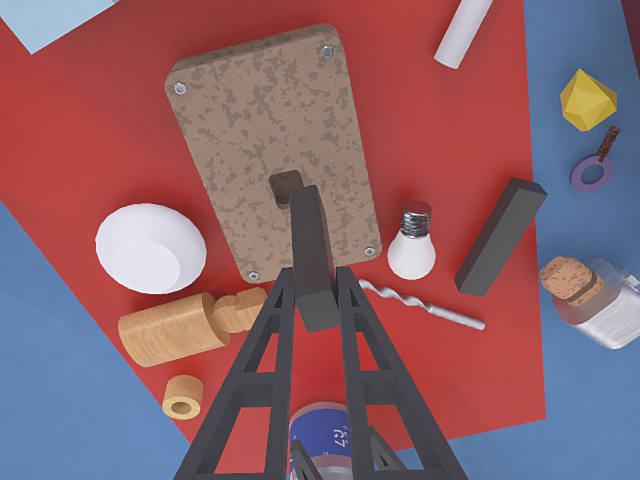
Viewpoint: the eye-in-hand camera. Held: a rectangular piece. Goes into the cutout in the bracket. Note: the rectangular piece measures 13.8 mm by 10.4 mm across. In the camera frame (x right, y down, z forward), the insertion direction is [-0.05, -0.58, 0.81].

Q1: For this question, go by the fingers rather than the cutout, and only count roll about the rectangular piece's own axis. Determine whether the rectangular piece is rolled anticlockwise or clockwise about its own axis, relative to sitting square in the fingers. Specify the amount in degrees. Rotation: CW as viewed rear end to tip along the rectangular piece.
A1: 15° anticlockwise
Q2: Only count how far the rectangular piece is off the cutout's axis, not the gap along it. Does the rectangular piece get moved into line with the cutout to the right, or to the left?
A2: left
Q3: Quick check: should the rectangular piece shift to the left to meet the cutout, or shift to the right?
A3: It should shift to the left.
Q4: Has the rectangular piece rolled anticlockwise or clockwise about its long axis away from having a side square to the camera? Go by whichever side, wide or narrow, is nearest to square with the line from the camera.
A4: Anticlockwise
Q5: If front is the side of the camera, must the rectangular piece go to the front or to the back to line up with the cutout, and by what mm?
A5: To the back, 1.1 mm.
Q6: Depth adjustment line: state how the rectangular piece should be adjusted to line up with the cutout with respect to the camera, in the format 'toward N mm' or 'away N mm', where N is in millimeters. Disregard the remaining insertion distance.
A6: away 1.1 mm
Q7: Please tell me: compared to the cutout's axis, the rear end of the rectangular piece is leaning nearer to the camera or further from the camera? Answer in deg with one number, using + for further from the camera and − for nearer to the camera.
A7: 0
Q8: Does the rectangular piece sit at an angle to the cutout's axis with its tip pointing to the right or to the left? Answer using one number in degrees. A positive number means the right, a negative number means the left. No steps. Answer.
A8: -1
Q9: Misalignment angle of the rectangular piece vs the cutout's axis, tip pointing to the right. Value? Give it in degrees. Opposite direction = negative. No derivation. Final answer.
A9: -1
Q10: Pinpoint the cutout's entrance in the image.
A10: [288, 190]
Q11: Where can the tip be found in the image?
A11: [307, 203]
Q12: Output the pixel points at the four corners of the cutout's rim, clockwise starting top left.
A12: [267, 175], [299, 168], [308, 203], [278, 210]
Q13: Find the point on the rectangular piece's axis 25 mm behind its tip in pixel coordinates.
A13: [311, 243]
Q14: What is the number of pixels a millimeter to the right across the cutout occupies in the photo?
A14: 2.6
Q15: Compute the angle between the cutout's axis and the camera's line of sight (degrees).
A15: 30
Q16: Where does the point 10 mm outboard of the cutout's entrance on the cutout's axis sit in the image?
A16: [288, 203]
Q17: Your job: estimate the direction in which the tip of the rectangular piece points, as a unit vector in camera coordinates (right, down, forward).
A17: [-0.07, -0.57, 0.82]
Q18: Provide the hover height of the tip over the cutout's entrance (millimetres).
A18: 12.1
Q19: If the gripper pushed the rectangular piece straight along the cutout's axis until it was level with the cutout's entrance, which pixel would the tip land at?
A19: [306, 187]
